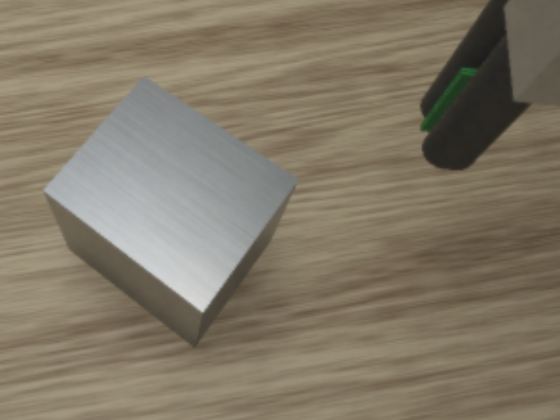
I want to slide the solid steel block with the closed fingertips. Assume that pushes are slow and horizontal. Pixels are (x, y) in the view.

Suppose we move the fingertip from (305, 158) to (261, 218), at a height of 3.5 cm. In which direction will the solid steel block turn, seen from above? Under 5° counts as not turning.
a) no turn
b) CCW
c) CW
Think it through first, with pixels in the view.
In the view, it goes mostly down.
The center of mass is at (170, 218). Projected to the push's height, it's at (170, 211).
The push's line passes right of the center of mass.
Pushing down, right of the center of mass, turns it clockwise.
Answer: c
